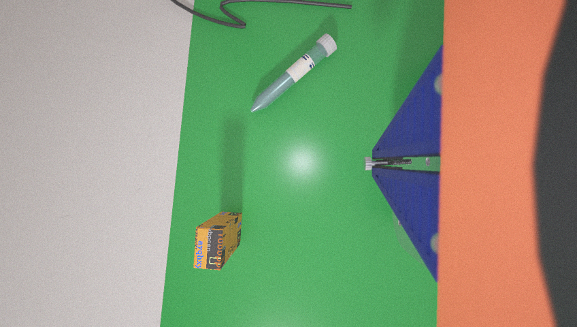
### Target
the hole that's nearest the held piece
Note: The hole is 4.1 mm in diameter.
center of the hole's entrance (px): (427, 161)
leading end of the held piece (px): (410, 161)
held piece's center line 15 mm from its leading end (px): (380, 162)
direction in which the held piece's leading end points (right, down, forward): [0.99, -0.05, -0.09]
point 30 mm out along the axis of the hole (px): (364, 162)
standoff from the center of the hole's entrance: 4.7 mm
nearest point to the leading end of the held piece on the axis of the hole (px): (417, 162)
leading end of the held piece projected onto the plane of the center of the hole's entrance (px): (420, 161)
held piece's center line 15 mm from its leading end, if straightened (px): (380, 161)
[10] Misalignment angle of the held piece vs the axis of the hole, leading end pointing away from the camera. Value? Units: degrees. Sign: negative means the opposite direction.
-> -2
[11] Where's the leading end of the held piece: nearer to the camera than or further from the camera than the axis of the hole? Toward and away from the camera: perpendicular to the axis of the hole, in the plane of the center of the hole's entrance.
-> further
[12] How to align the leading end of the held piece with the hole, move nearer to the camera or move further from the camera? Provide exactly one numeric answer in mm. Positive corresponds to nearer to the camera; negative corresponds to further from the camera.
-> 8.0
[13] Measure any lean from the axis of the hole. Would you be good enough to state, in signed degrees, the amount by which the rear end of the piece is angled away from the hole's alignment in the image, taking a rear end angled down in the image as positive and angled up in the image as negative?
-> +2°
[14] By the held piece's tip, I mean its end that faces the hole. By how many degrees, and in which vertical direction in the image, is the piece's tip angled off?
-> 2° up
